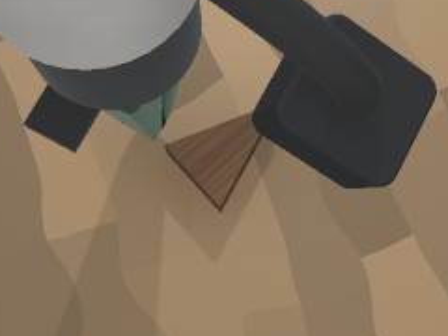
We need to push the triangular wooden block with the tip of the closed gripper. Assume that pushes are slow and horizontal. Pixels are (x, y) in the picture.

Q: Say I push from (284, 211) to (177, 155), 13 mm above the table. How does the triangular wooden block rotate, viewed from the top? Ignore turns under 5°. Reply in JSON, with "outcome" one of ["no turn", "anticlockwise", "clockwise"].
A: {"outcome": "clockwise"}

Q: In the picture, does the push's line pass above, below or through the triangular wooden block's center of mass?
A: Below it

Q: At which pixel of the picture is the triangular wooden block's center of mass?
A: (221, 155)

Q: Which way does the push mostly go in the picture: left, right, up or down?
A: left
